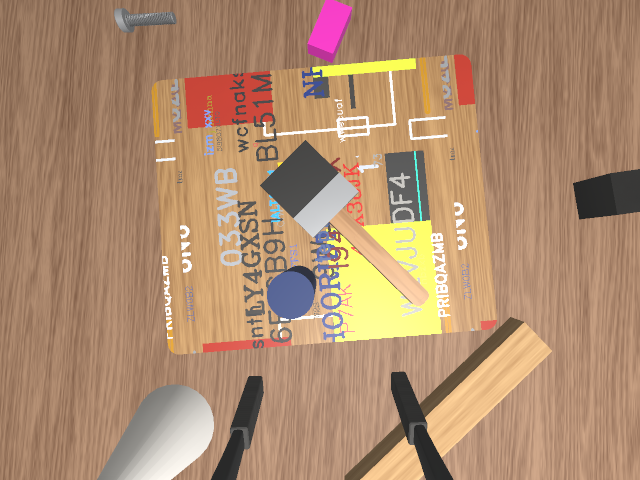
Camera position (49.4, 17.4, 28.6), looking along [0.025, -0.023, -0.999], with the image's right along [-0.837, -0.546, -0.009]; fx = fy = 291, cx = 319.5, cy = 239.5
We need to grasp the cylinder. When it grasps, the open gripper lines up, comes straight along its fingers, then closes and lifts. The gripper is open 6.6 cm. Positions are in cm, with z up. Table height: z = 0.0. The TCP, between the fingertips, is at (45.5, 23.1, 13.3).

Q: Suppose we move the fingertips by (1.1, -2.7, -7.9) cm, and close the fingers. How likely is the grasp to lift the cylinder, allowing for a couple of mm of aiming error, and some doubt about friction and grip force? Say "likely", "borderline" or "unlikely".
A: unlikely

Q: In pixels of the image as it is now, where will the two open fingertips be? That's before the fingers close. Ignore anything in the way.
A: (290, 301) and (373, 298)

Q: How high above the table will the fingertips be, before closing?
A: 5.4 cm
